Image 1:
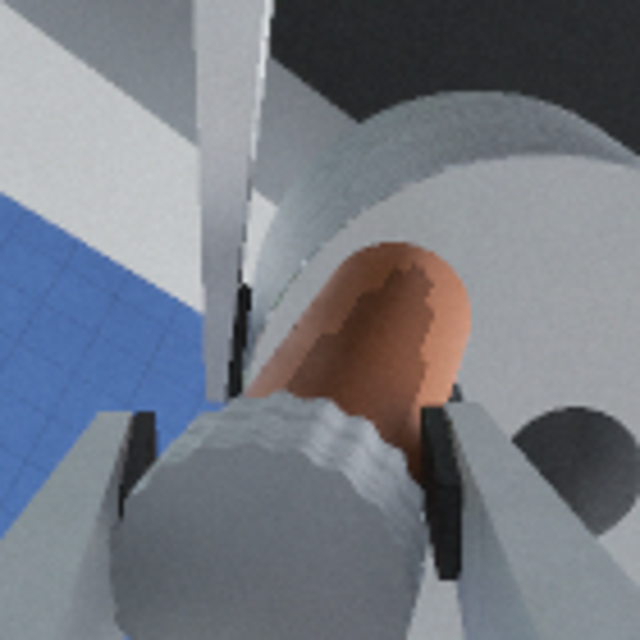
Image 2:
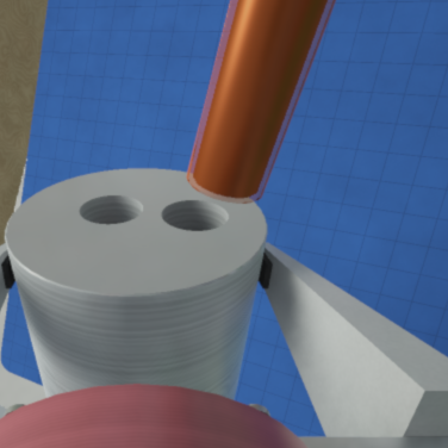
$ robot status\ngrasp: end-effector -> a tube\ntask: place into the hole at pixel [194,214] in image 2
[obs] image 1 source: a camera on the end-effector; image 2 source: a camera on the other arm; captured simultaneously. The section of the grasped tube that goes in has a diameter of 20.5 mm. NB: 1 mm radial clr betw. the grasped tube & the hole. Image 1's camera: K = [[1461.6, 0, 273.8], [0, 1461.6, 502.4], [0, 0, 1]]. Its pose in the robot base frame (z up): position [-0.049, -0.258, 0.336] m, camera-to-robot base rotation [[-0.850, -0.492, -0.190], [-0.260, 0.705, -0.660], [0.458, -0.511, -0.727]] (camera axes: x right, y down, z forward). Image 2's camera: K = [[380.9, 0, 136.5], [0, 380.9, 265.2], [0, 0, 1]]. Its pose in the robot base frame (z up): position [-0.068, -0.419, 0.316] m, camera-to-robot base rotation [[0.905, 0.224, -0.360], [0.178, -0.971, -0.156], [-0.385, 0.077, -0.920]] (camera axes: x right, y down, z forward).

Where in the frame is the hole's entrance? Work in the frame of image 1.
(392, 420)

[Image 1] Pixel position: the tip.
(395, 315)

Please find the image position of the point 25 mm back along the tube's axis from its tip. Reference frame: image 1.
(368, 369)

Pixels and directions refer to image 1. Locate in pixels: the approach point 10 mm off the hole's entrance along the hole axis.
(396, 442)

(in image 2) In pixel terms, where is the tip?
(223, 188)

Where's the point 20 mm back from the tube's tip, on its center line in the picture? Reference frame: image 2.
(247, 110)

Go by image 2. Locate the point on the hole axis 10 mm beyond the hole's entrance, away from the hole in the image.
(196, 186)

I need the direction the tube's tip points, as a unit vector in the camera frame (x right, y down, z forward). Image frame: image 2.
[-0.17, 0.82, 0.54]

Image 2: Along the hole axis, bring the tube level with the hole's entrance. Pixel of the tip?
(216, 247)

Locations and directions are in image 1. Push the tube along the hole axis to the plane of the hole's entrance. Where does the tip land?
(387, 282)

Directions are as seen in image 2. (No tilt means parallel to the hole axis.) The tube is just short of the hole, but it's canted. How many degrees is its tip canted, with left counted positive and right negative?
+11°

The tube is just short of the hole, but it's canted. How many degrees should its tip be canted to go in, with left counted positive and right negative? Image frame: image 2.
-11°

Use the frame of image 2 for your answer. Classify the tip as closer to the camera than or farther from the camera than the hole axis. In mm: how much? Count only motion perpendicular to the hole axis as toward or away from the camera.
20.0 mm closer

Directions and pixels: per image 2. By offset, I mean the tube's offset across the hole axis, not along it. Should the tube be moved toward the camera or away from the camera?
away from the camera

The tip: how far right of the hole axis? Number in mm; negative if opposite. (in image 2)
7.8

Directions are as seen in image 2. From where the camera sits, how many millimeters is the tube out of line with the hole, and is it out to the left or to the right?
7.8 mm, to the right

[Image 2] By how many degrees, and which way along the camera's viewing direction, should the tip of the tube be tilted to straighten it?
4° away from the camera

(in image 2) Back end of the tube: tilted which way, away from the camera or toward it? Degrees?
Away from the camera, 4°
